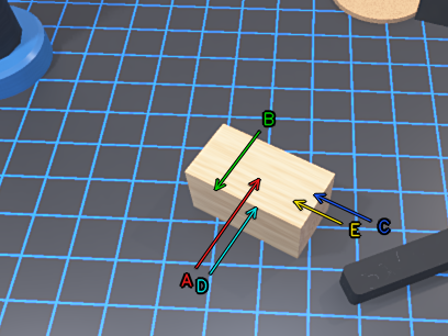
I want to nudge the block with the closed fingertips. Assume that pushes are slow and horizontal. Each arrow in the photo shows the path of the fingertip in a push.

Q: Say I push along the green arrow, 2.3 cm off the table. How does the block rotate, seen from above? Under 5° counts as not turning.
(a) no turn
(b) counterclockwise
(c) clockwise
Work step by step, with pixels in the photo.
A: The push goes from (259, 131) to (215, 189).
In the photo, it goes mostly down.
The center of mass is at (260, 191).
The push's line passes left of the center of mass.
Pushing down, left of the center of mass, turns it counterclockwise.
Answer: b
